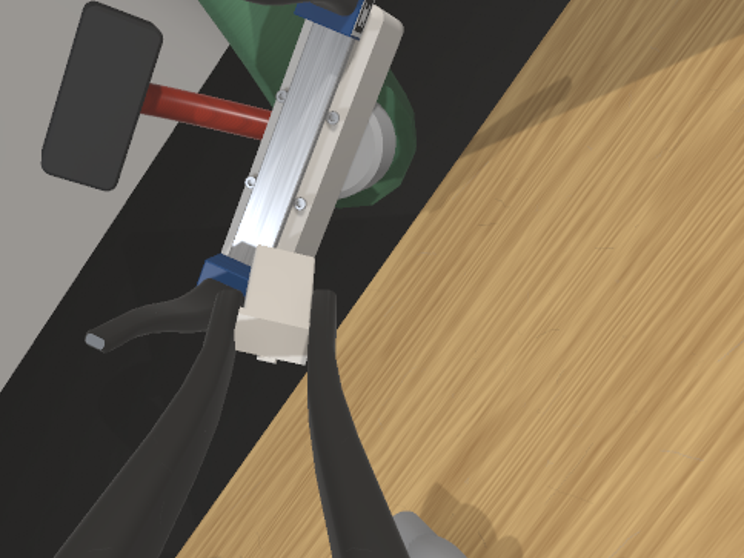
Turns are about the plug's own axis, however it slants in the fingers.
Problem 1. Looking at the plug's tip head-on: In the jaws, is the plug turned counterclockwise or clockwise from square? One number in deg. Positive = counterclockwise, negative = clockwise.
+15
